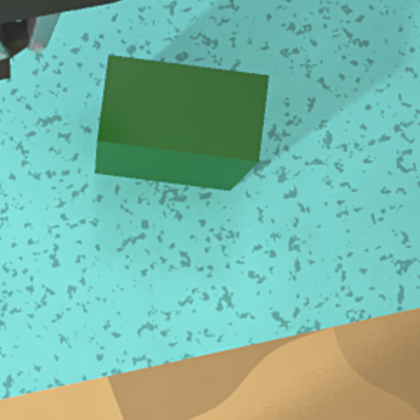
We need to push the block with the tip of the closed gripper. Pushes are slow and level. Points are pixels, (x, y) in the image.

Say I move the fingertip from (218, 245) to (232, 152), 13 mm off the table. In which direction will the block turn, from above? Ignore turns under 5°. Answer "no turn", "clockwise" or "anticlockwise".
anticlockwise

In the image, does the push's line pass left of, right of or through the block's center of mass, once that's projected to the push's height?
Right of it

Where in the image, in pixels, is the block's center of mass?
(174, 128)

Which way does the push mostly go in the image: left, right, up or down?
up
